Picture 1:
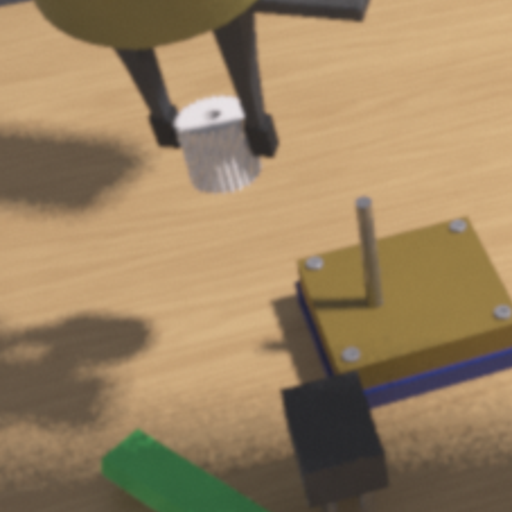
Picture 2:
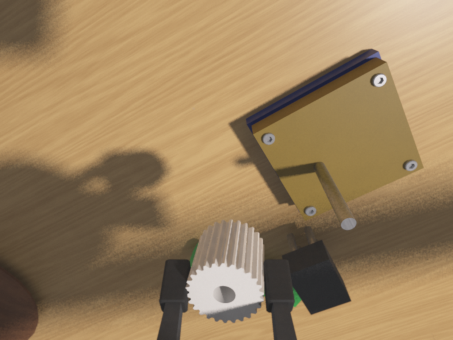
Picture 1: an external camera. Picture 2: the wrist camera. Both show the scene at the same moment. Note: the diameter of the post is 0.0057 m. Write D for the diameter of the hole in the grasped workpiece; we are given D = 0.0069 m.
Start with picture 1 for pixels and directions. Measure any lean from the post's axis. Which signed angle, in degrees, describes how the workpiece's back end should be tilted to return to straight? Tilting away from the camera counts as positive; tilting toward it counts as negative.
-6°

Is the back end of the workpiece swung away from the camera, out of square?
Yes

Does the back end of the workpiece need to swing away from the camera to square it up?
No

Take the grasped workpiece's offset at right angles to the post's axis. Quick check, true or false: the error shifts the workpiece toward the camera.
False

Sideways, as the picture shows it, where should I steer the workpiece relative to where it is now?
Further right

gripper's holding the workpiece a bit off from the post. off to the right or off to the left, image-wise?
to the left

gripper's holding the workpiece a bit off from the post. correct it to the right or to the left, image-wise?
to the right

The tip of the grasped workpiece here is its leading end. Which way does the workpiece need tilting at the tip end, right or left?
Left

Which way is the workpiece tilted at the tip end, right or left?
Right

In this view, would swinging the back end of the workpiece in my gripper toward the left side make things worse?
Yes
